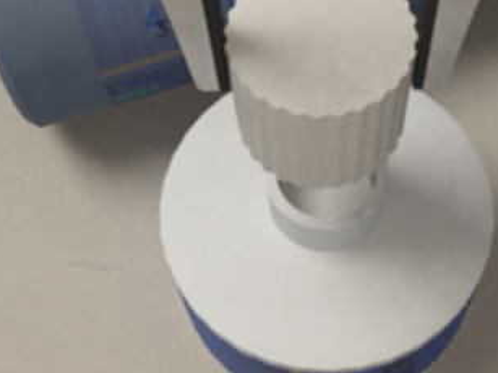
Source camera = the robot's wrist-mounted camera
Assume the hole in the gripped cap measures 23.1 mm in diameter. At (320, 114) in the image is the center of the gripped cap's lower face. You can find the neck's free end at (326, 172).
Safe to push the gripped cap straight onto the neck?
Not yet. Move the gripped cap 1 mm right. Then guide it straight on.
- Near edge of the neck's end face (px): (326, 226)
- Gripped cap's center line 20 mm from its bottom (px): (320, 44)
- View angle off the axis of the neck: 27 deg
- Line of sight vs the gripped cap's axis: 30 deg
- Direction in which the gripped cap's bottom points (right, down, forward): [0.02, 0.46, 0.89]
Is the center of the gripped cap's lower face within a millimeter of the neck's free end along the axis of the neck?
No
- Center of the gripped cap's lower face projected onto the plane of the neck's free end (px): (321, 172)
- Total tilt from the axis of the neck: 1 deg
